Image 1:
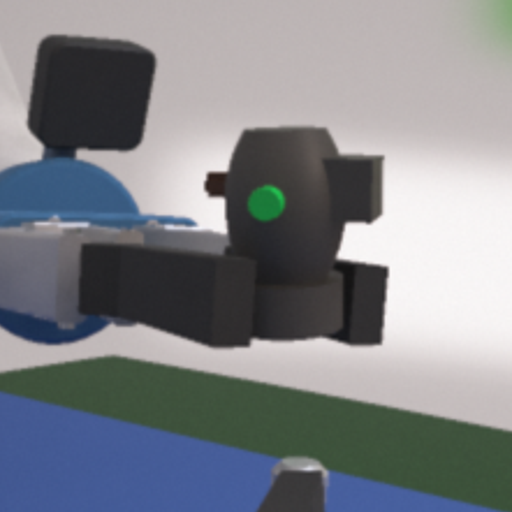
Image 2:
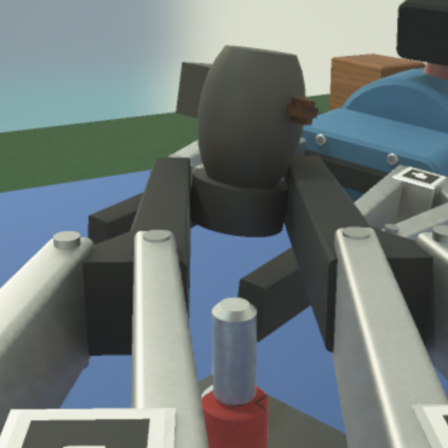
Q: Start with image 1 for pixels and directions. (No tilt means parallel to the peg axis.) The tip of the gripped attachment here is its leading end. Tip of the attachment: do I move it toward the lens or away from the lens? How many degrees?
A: Toward the lens, 8°
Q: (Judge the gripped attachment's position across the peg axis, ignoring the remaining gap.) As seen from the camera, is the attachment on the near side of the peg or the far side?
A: far
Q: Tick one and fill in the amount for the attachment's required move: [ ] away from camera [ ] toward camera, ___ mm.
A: Toward camera, 8.3 mm
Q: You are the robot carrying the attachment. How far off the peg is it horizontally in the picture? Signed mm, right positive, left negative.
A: -4.7 mm
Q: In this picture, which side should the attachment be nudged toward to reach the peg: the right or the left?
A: It should be nudged toward the right.
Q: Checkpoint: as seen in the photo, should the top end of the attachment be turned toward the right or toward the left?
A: right
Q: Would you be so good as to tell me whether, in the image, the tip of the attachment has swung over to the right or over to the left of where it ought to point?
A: It has swung 5° over to the right.
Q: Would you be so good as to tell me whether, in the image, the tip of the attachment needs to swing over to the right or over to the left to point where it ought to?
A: It needs to swing 5° over to the left.
